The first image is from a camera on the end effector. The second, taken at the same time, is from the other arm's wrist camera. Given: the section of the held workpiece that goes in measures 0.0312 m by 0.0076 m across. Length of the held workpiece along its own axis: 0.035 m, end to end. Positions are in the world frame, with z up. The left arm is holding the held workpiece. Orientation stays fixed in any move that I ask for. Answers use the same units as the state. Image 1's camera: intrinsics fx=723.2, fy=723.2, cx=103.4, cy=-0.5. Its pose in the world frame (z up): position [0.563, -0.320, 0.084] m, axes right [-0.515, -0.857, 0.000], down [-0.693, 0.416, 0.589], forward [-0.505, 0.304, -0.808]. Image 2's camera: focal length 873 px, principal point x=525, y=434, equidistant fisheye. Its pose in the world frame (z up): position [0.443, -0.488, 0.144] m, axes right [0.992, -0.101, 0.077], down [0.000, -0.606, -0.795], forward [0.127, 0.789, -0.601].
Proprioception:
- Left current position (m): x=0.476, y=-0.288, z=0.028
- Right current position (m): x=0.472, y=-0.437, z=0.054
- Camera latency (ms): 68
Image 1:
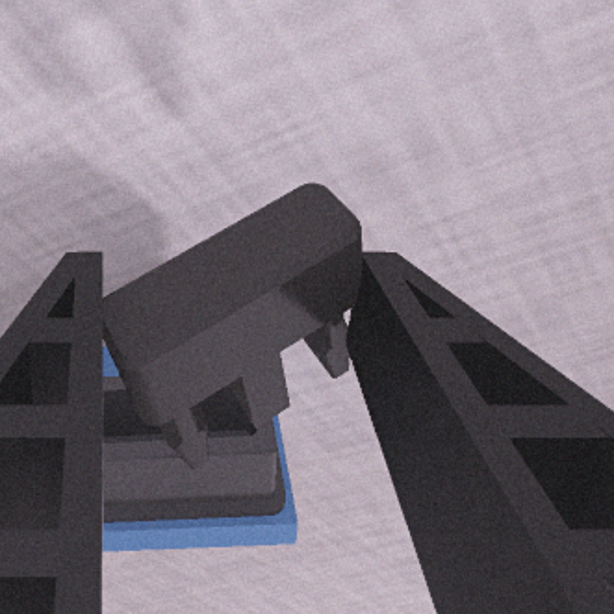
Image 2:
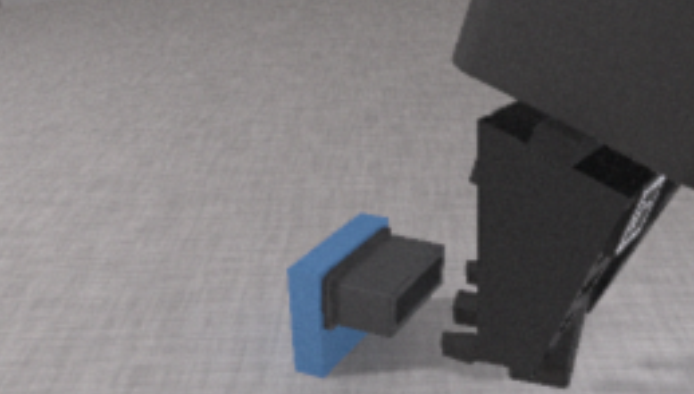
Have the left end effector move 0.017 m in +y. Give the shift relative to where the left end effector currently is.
x=0.000, y=0.017, z=0.000
